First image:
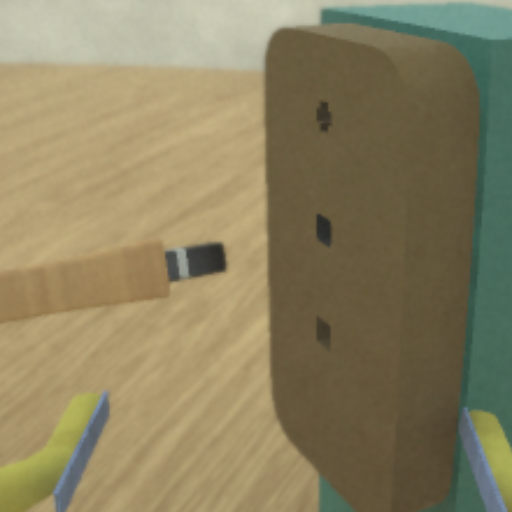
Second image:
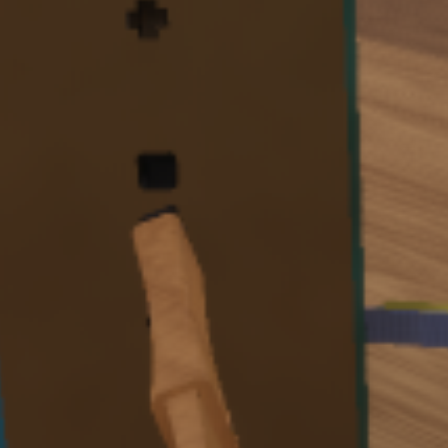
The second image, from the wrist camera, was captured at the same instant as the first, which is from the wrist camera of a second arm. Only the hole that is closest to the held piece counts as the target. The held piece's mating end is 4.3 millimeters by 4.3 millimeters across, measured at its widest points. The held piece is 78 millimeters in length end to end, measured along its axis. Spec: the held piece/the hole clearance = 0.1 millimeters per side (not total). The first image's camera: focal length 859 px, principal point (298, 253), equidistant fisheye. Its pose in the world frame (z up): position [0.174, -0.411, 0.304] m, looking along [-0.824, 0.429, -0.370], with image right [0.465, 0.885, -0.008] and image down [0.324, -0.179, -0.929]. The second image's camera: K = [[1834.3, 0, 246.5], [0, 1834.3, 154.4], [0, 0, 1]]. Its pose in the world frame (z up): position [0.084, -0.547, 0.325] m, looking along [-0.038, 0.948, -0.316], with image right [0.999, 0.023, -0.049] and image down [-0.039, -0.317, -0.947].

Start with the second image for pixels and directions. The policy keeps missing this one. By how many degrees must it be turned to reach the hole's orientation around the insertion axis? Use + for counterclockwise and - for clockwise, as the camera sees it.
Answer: -18°

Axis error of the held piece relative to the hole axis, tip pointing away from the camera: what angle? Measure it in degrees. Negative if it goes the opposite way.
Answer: 5

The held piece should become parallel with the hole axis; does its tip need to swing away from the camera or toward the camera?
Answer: Toward

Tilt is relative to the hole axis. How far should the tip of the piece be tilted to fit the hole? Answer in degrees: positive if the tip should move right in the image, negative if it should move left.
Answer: +6°
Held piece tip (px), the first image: (218, 256)
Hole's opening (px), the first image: (323, 230)
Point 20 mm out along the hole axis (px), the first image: (202, 253)
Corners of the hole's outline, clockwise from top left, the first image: (316, 212), (331, 220), (331, 248), (316, 239)
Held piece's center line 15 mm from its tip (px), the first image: (122, 274)
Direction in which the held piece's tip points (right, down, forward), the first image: [0.82, -0.16, 0.55]
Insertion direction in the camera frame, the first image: [0.89, -0.18, 0.43]
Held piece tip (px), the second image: (163, 228)
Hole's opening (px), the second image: (157, 171)
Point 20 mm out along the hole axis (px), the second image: (144, 234)
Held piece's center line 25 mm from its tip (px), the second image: (176, 308)
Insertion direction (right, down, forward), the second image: [0.02, -0.32, 0.95]
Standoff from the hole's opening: 18.3 mm
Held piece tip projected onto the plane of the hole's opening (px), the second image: (174, 171)
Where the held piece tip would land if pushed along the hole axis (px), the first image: (329, 234)
